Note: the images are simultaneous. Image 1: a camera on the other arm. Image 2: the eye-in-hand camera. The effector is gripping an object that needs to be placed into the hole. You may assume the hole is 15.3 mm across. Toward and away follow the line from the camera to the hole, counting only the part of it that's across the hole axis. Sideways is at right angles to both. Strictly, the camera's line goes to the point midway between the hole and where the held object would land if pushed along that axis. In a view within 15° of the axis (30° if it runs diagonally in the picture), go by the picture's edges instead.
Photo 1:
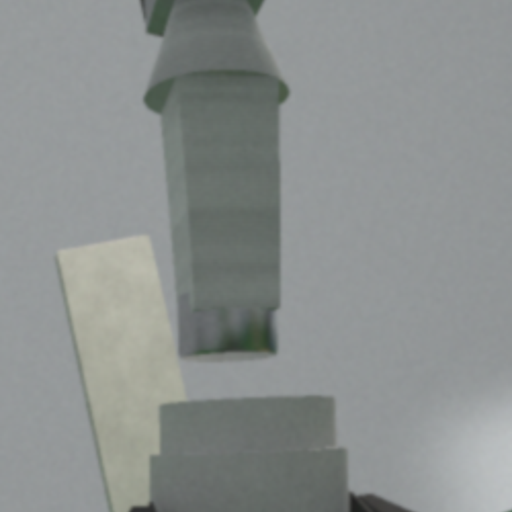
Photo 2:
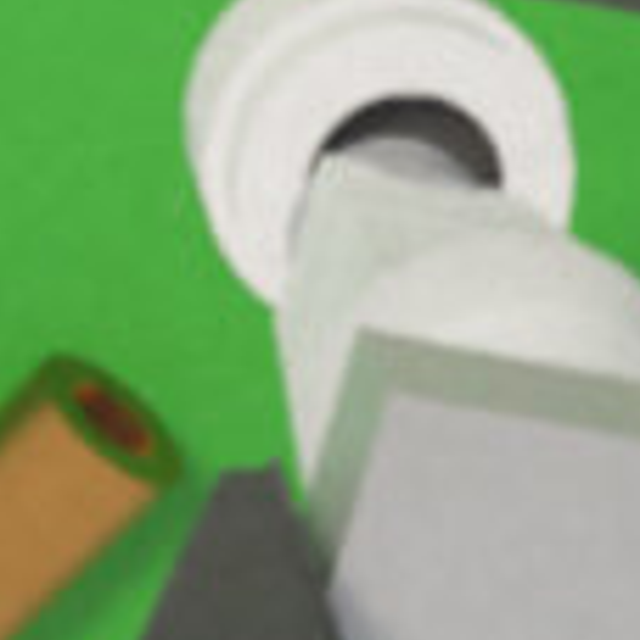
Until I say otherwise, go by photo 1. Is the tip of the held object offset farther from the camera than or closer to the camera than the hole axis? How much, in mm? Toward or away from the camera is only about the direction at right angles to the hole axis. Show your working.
Photo 1: tip at x=228, y=357, hole at x=247, y=402
Photo 2: tip at x=386, y=234, hole at x=405, y=189
Let g be the gap along the axis, d the offset away from photo 1's camera, and s the offset to the right in photo 1
s ≈ -2.5 mm
In photo 1 it looks 6.7 mm out along the axis: 1.0 g - 0.05 d = 6.7
In photo 2 it looks 2.1 mm out along the axis: 0.31 g - 0.82 d - 0.48 s = 2.1
Solving: g = 6.8 mm, d = 1.5 mm
So: Farther, 1.5 mm
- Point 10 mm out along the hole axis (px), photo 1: x=244, y=334
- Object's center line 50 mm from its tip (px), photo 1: x=213, y=42
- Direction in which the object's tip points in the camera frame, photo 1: [0.00, 0.95, -0.31]
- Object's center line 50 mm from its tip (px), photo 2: x=531, y=480
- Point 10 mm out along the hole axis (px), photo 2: x=428, y=225
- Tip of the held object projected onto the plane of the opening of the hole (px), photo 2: x=371, y=209
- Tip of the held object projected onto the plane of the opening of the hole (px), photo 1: x=230, y=403
